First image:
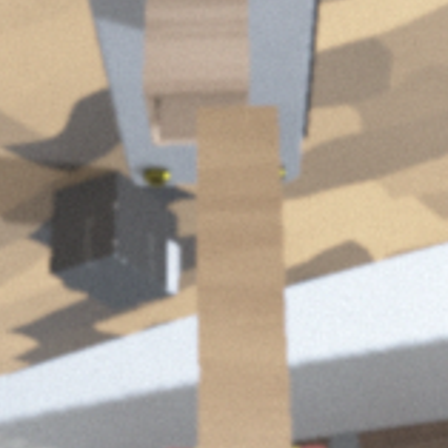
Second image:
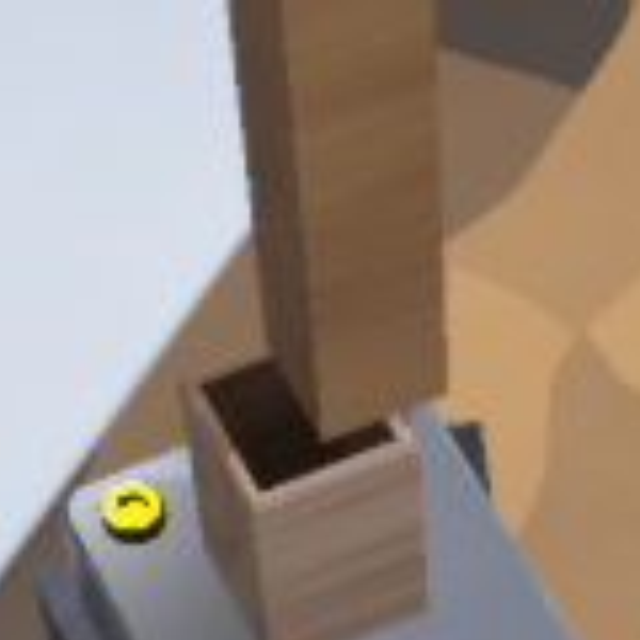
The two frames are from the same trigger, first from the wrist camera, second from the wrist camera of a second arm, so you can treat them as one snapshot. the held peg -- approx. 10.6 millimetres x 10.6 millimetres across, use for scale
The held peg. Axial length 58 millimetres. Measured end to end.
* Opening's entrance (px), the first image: (198, 118)
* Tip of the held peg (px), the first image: (237, 127)
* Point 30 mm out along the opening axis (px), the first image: (198, 318)
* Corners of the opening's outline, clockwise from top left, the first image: (152, 96), (240, 93), (241, 139), (160, 142)
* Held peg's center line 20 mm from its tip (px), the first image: (240, 258)
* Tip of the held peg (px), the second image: (356, 368)
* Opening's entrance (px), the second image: (297, 412)
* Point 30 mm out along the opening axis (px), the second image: (265, 122)
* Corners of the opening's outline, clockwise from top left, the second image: (197, 384), (334, 332), (397, 439), (259, 493)
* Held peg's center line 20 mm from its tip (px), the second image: (342, 178)
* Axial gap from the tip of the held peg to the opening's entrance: 2 mm
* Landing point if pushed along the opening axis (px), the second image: (358, 385)
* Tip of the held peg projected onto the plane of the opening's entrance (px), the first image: (237, 116)
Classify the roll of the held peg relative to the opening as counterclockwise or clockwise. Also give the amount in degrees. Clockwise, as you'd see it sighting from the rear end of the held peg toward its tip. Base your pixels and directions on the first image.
0 degrees
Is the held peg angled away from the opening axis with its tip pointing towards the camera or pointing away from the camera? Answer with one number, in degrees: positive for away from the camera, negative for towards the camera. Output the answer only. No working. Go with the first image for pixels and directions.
0
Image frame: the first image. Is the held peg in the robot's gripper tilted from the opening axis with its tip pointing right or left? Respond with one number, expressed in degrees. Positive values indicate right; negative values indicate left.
0
